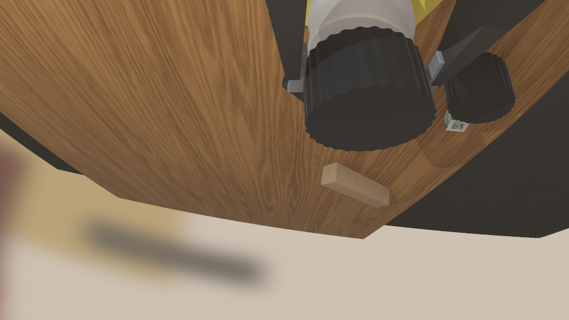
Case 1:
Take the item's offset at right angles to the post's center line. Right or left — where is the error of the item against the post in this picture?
Right
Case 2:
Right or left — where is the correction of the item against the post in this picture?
Left
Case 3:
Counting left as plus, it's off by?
-1.0 mm
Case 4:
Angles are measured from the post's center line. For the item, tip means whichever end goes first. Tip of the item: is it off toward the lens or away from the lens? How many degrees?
Toward the lens, 2.1°
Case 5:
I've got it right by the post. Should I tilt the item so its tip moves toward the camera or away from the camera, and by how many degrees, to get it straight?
Tip away from the camera, 2.1°
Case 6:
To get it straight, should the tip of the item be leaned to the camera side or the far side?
Lean it 2.1° to the far side.
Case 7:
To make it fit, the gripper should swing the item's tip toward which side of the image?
Right
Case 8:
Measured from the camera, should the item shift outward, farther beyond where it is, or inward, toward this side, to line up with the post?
Inward
